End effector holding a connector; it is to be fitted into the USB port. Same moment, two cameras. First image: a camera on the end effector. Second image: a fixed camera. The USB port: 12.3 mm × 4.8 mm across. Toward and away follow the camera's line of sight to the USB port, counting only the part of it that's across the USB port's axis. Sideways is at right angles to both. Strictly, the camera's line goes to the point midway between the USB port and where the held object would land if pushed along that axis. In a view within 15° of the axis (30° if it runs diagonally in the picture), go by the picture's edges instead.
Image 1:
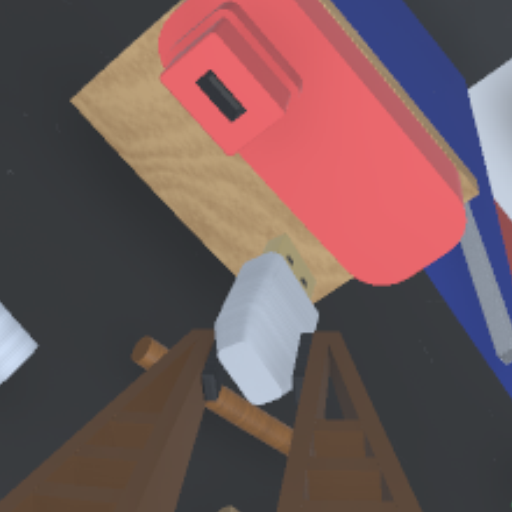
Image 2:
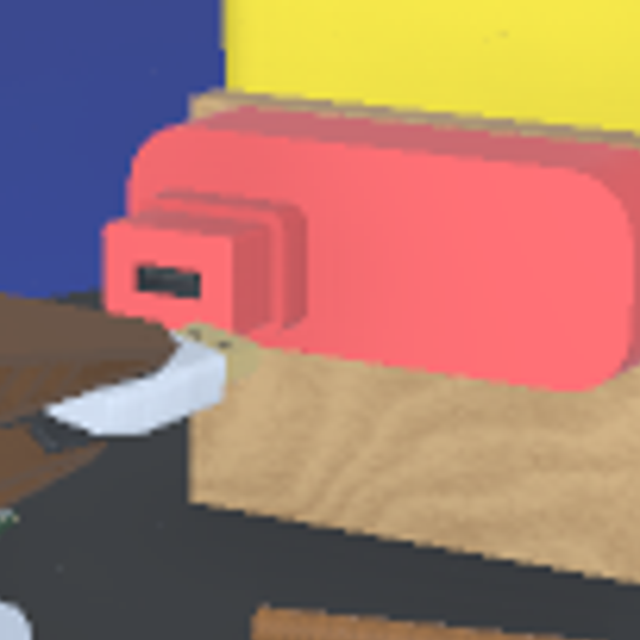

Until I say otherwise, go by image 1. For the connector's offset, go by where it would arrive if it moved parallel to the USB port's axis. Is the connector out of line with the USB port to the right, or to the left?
right
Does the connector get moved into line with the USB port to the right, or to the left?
left
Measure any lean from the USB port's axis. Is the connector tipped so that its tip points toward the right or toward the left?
Its tip points toward the right.
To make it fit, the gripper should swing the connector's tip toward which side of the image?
Left
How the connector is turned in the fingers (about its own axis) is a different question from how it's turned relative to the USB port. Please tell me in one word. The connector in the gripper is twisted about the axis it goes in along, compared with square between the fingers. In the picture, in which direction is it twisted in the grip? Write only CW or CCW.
CCW
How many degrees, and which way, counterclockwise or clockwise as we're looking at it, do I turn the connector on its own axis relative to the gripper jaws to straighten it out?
27 degrees clockwise
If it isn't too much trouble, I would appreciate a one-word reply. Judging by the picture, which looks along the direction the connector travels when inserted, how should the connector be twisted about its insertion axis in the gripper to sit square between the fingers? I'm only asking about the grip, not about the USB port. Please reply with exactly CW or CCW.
CW
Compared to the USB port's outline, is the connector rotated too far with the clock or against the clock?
with
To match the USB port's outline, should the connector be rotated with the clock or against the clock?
against
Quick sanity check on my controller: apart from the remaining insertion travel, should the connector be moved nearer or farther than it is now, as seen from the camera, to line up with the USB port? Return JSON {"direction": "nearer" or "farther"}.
{"direction": "nearer"}
